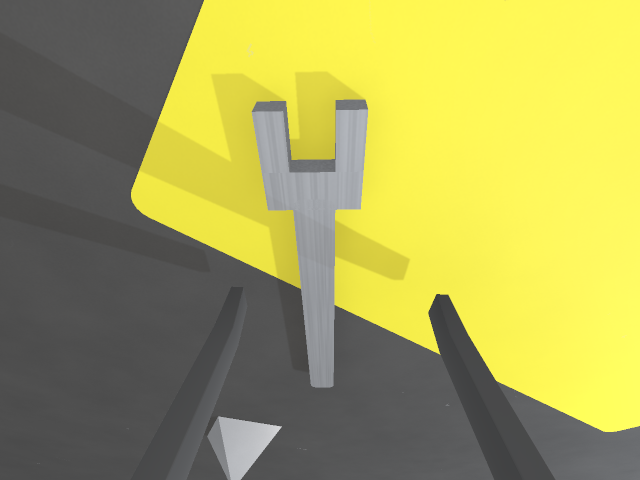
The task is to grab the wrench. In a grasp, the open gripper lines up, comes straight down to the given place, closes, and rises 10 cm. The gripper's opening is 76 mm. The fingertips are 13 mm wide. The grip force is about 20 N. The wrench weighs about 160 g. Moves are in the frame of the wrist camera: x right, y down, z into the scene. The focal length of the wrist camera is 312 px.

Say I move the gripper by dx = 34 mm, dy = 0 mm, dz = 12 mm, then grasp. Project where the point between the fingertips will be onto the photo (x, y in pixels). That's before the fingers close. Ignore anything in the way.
(414, 295)

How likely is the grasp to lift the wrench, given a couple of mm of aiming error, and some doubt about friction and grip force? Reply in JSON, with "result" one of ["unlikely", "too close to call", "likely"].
{"result": "unlikely"}

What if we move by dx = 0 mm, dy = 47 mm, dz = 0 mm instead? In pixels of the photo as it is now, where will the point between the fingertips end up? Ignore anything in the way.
(339, 416)

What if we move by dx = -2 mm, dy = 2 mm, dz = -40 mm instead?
(340, 335)

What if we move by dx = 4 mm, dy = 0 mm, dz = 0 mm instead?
(349, 300)
